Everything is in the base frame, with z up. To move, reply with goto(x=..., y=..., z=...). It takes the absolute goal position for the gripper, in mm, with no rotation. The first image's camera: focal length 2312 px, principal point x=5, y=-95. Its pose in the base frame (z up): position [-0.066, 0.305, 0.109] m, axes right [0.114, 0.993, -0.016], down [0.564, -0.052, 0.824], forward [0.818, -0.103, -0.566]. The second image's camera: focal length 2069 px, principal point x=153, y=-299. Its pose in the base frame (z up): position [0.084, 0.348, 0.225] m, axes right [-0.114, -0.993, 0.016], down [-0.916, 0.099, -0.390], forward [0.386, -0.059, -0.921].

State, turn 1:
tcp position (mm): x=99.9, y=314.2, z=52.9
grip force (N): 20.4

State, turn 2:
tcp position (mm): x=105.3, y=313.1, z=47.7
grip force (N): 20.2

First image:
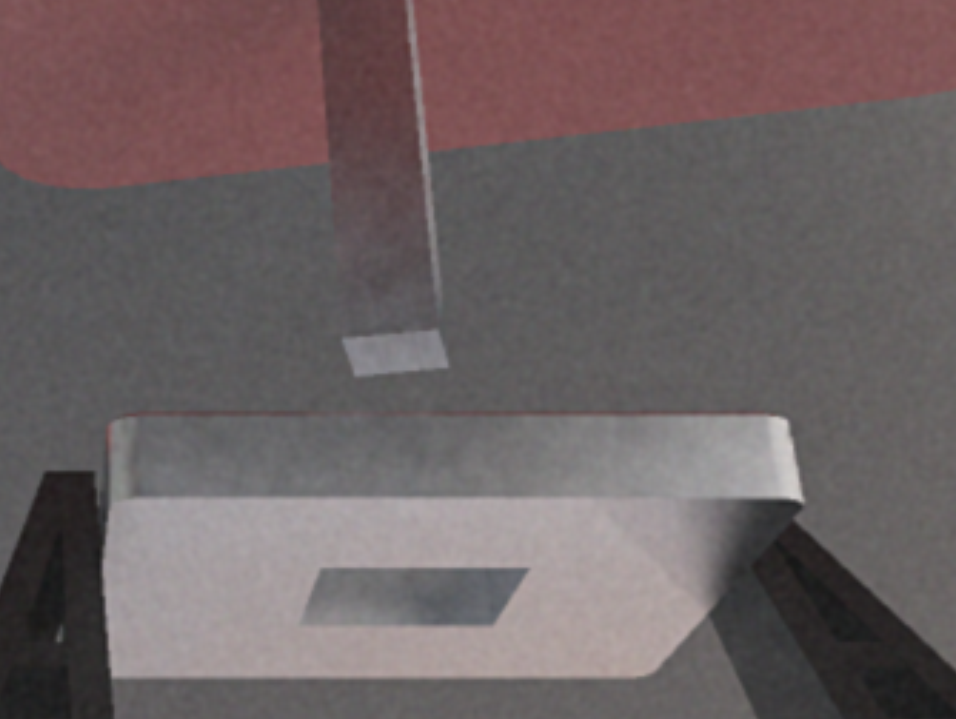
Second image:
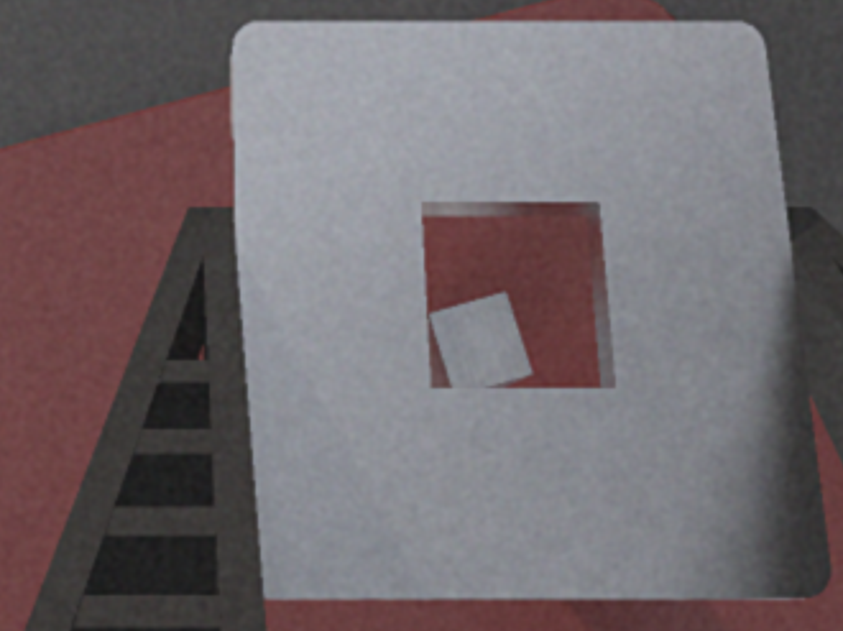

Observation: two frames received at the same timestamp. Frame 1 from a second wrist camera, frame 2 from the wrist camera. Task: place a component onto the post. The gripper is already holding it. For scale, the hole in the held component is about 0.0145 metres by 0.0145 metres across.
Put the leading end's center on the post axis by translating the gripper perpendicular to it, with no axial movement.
goto(x=103.5, y=313.5, z=47.7)
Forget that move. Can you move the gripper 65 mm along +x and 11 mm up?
goto(x=170.3, y=313.1, z=58.7)
